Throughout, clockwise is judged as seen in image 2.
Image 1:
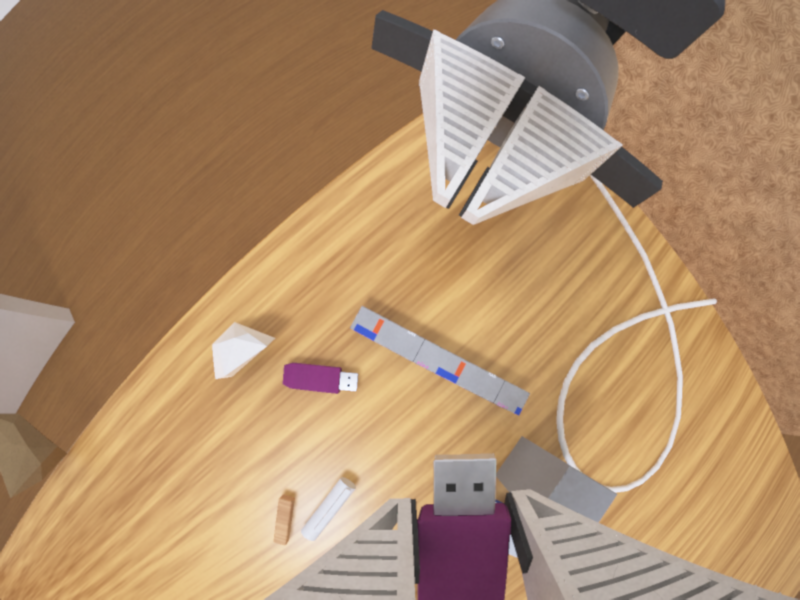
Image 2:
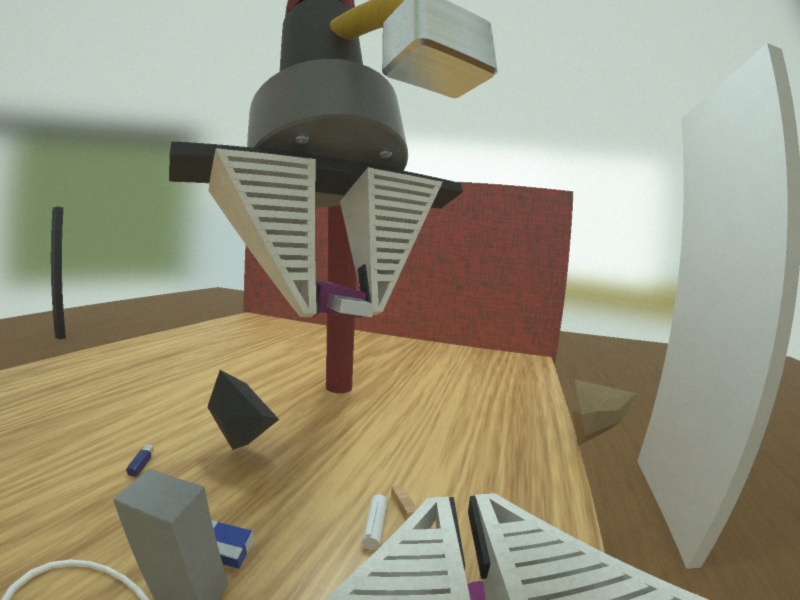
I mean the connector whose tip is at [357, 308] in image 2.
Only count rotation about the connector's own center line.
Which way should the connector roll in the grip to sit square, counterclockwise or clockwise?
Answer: counterclockwise
